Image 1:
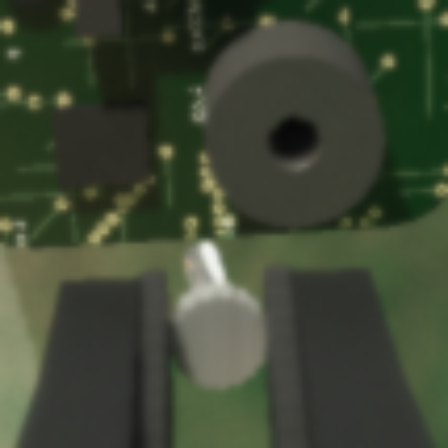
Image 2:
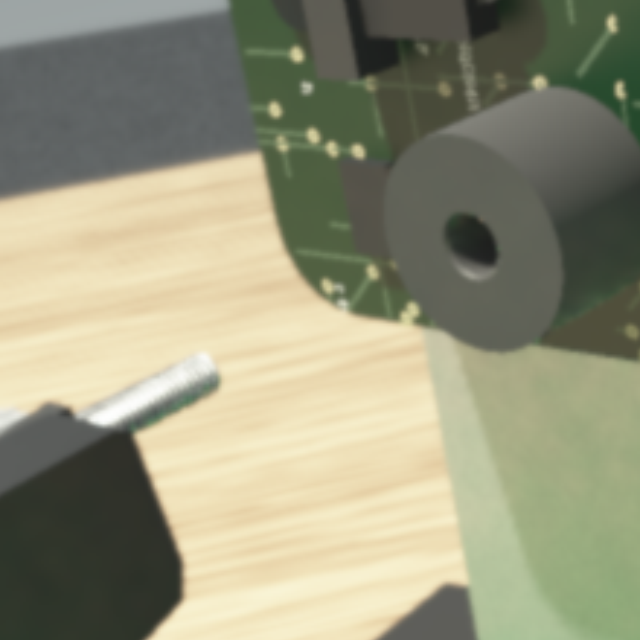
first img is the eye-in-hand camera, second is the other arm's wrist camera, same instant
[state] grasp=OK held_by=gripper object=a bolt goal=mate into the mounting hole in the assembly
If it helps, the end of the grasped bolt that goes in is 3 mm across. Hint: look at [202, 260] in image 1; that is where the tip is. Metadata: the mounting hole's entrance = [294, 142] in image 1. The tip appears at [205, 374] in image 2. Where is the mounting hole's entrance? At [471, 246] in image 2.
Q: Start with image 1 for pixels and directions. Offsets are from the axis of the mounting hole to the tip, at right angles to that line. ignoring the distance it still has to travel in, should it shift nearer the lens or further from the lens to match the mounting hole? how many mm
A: nearer the lens, 3 mm
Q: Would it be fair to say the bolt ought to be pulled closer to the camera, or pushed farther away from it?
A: pulled
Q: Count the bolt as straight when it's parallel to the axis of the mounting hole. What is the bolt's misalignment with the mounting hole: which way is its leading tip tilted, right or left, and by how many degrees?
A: Left, 4 degrees
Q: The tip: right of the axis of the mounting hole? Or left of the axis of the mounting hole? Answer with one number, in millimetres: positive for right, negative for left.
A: -9
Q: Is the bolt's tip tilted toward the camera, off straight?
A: No.
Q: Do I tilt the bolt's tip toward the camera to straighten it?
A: Yes.
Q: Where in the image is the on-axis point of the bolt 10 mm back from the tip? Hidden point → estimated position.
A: [211, 302]
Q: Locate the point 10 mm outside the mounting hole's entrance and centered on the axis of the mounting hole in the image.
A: [300, 179]
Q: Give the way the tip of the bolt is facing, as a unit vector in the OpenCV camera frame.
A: [-0.09, -0.25, 0.96]
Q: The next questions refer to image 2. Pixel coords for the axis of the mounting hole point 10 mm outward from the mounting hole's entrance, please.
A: [376, 295]
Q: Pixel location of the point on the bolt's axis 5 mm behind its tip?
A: [152, 400]
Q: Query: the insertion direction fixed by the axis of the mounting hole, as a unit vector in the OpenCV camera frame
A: [0.53, -0.46, 0.71]
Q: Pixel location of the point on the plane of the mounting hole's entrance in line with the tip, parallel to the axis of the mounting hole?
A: [389, 279]
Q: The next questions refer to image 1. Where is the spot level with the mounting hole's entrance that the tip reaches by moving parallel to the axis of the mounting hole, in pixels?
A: [201, 185]
